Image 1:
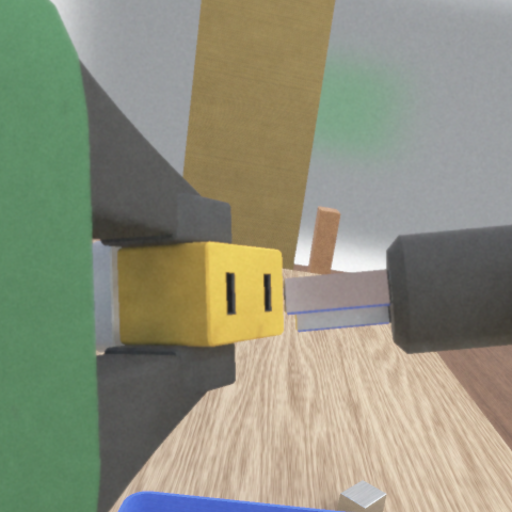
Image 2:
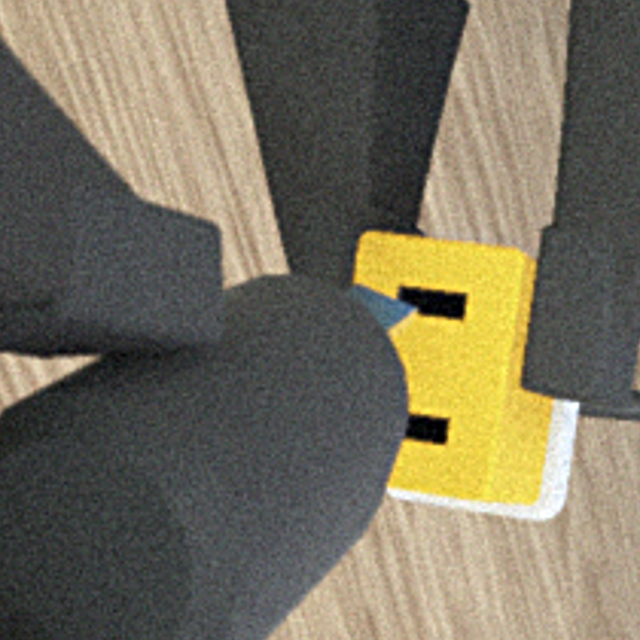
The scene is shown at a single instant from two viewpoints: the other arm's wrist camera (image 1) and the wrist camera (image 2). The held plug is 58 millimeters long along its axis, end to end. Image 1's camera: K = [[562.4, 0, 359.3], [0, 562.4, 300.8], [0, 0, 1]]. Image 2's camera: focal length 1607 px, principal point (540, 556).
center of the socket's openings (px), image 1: (250, 293)
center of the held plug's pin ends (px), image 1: (290, 306)
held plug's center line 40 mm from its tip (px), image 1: (504, 287)
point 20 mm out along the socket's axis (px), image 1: (347, 290)
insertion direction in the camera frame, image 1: [-0.93, 0.02, 0.37]
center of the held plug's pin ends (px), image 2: (367, 360)
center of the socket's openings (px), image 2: (422, 365)
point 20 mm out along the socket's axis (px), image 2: (347, 341)
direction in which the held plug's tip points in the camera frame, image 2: [0.23, -0.37, 0.90]
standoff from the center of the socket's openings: 8.1 mm
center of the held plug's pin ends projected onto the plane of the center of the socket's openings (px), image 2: (395, 369)
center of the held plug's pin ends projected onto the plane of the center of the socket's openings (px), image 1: (252, 307)
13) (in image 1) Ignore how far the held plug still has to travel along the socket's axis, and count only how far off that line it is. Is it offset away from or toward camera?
Away
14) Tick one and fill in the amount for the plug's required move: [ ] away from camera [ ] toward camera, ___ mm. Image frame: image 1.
Toward camera, 0.8 mm
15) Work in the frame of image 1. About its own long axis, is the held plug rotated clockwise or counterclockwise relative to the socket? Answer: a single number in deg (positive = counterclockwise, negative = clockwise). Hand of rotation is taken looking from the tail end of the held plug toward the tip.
-17
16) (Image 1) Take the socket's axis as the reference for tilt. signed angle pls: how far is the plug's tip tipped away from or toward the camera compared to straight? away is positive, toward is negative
-21°
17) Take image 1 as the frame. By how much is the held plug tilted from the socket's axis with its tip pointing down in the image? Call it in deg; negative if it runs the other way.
4
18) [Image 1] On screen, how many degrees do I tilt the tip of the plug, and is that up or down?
4°, up
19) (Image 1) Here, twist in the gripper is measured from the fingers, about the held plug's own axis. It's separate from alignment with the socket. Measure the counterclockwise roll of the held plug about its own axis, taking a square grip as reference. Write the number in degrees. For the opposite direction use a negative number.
-27
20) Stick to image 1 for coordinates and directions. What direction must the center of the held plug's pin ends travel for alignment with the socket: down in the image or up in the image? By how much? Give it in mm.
up, 2.7 mm
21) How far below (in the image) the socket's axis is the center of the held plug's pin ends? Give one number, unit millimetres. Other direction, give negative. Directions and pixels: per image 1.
2.7
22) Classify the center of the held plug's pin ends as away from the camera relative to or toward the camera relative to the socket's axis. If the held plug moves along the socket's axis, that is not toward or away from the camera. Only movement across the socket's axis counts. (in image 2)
away
